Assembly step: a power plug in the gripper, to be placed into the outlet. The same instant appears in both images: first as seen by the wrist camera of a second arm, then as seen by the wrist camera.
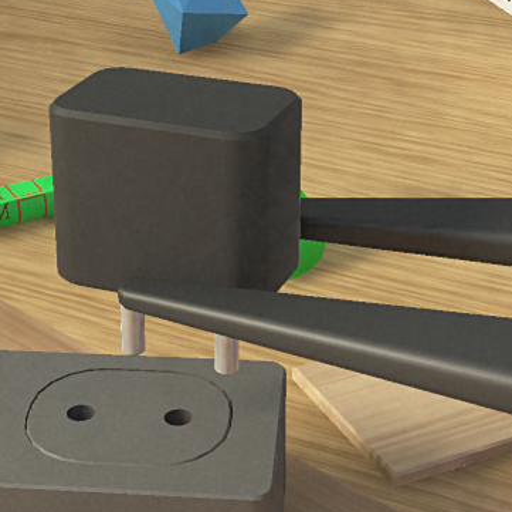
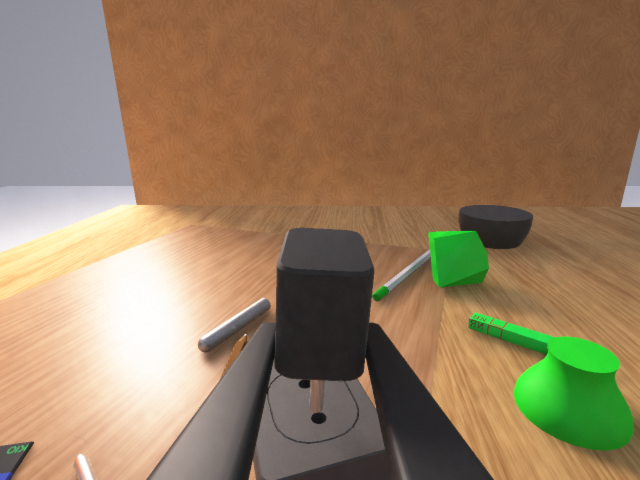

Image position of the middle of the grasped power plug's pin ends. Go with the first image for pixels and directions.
(179, 361)
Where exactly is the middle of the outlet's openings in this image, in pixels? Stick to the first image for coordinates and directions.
(129, 415)
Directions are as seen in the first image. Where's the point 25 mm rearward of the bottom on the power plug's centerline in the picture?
(177, 239)
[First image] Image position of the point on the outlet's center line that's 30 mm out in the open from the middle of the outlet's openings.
(122, 280)
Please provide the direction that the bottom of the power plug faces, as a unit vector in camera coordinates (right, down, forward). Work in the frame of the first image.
[0.02, 0.91, 0.42]
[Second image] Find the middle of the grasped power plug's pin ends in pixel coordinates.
(316, 389)
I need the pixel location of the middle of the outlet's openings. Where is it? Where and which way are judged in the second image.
(311, 399)
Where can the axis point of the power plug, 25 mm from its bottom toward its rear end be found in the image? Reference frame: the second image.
(320, 324)
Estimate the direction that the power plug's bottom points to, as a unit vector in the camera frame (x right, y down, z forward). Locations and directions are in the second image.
[-0.06, 0.95, 0.30]
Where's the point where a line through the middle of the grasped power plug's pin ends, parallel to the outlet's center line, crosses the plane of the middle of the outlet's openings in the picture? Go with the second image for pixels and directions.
(316, 420)
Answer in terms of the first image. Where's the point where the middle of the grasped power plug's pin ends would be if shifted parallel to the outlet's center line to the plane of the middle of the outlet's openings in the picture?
(181, 420)
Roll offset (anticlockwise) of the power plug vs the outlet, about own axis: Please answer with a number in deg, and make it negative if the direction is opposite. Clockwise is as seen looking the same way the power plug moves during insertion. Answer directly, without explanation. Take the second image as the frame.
-17
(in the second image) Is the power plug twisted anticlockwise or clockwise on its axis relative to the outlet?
clockwise
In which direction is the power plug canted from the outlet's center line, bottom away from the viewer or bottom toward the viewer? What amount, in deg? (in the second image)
toward, 1°
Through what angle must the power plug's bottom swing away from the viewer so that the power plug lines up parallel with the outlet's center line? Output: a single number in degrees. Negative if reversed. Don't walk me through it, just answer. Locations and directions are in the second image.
1
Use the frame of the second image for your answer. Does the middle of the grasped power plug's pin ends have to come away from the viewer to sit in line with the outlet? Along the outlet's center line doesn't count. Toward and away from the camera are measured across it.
yes
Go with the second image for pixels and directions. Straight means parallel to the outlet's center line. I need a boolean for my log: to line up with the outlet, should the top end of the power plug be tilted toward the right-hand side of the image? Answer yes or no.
no
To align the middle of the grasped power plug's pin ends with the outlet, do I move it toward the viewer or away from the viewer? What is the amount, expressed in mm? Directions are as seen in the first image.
away, 2.5 mm
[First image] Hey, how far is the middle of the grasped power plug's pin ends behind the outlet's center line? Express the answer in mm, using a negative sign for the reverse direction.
-2.5
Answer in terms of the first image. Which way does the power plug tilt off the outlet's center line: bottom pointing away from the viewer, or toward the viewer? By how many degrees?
toward, 4°
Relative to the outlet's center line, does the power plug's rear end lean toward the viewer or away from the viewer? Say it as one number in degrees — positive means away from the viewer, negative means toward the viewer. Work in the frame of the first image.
4
